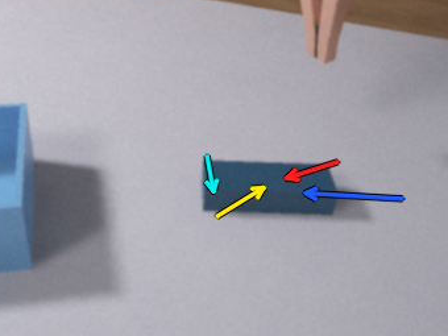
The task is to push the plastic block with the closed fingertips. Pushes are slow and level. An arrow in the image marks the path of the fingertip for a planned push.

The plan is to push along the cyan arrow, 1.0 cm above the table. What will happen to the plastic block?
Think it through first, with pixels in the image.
The push goes from (207, 156) to (213, 191).
In the image, it goes mostly down.
The center of mass is at (266, 187).
The push's line passes left of the center of mass.
Pushing down, left of the center of mass, turns it counterclockwise.
Answer: It slides, and turns counterclockwise by about 35° (seen from above).
